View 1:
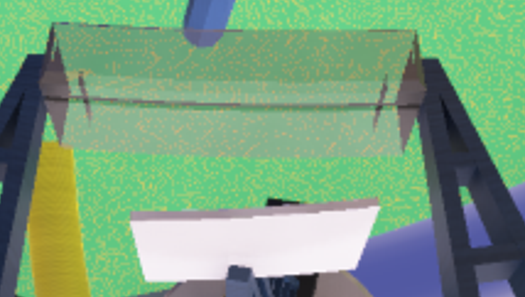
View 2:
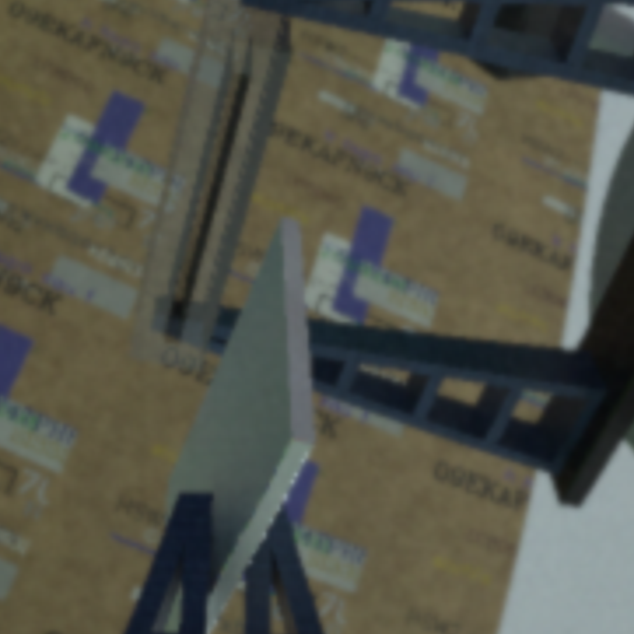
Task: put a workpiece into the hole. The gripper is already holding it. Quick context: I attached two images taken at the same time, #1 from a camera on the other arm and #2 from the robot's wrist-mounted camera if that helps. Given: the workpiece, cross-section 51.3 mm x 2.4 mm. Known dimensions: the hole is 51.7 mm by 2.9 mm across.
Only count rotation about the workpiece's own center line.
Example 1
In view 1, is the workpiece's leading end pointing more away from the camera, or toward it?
toward
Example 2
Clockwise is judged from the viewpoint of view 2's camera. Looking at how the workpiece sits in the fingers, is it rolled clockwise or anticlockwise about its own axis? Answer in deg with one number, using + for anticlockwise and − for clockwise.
-17
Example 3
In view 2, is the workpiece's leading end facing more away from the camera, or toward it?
away
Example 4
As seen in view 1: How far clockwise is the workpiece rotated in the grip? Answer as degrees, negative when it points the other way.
-17
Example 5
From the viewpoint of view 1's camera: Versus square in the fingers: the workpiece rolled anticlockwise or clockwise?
anticlockwise
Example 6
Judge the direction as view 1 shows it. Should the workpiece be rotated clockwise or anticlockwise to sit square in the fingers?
clockwise
